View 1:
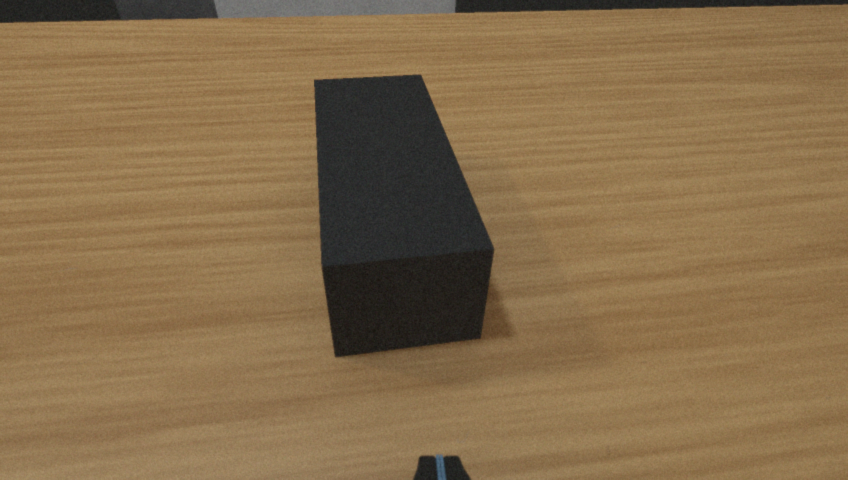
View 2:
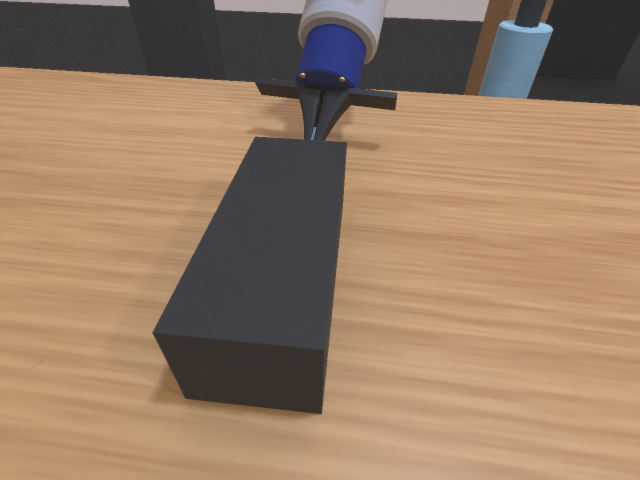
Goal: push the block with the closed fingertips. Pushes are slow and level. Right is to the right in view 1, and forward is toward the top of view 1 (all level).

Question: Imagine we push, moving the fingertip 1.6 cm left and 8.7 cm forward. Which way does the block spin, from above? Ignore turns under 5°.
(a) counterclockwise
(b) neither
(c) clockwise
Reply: b
